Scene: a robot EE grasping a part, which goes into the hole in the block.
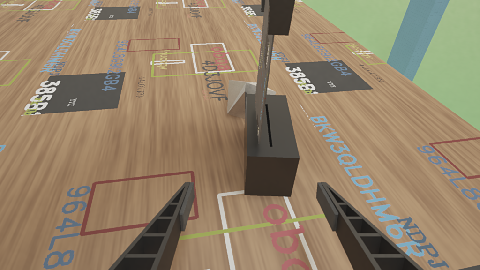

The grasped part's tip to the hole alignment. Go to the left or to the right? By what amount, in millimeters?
right, 8.9 mm
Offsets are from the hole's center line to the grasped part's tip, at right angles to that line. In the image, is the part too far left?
Yes
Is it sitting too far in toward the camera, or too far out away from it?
Too far in toward the camera
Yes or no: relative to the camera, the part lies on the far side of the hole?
No
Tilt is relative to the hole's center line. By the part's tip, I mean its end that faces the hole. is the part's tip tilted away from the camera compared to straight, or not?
yes
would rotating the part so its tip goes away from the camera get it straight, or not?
no
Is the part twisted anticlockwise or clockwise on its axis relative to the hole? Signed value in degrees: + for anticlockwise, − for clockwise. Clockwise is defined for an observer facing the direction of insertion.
1.2
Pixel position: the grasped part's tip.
(257, 120)
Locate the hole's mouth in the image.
(268, 123)
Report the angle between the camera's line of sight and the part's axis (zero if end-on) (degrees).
52.4°
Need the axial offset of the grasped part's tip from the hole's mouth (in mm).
3.8 mm
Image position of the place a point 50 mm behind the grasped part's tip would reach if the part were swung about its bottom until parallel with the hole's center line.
(262, 57)
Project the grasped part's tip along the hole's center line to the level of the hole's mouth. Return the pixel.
(256, 124)
